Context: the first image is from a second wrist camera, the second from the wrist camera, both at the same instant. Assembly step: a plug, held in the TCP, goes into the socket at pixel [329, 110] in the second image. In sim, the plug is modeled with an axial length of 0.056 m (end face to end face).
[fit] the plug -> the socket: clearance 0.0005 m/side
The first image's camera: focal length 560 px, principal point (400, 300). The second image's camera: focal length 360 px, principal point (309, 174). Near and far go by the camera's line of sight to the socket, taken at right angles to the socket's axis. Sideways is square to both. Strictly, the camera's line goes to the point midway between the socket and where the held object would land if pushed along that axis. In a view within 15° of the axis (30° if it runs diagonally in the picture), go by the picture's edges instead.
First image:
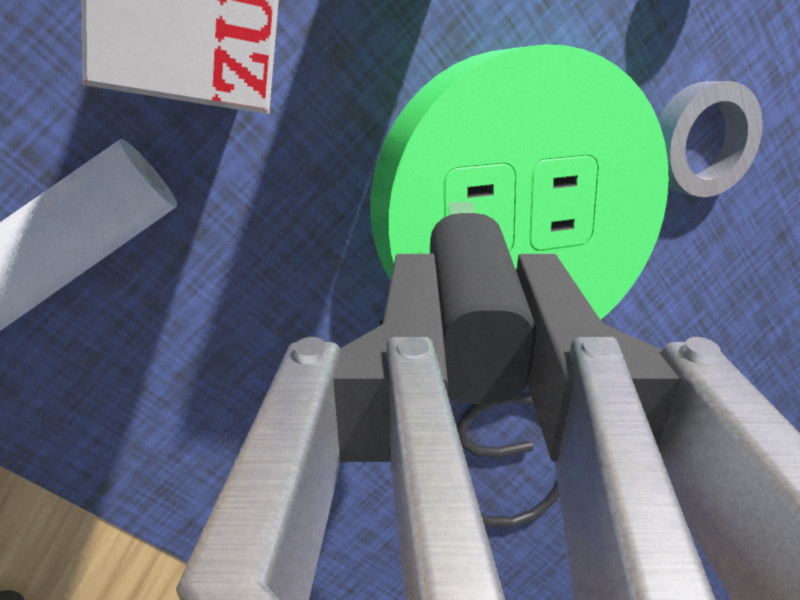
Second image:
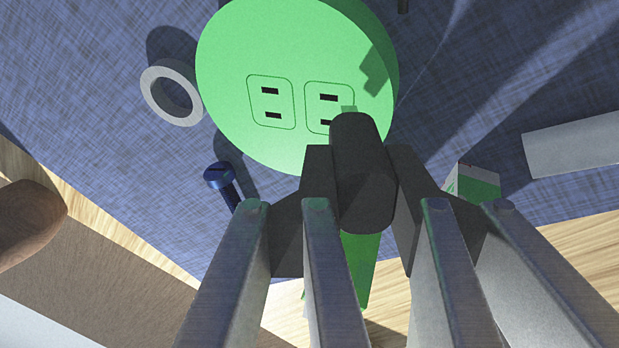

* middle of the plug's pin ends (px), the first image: (458, 226)
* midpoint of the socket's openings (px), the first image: (480, 213)
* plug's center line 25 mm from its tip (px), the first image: (468, 273)
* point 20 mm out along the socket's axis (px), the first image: (514, 230)
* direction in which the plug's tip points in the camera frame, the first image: [0.00, -0.53, 0.85]
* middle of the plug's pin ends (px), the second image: (347, 121)
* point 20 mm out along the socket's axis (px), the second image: (316, 138)
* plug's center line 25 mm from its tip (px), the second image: (353, 151)
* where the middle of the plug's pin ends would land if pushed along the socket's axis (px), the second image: (351, 111)
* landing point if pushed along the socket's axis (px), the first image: (448, 220)

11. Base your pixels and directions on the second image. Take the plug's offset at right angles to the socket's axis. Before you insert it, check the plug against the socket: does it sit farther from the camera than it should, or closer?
Closer

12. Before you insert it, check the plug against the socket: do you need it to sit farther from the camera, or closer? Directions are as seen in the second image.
Farther

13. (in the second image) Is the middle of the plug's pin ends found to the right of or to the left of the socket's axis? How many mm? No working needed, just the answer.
right, 8.8 mm

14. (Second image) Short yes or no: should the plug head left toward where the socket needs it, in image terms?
Yes

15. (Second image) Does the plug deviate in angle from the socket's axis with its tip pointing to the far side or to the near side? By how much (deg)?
far side, 16°

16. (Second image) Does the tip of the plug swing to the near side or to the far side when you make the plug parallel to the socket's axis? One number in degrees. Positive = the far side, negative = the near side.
-16

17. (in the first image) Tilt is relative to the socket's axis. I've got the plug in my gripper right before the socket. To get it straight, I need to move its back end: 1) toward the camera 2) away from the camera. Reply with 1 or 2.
2
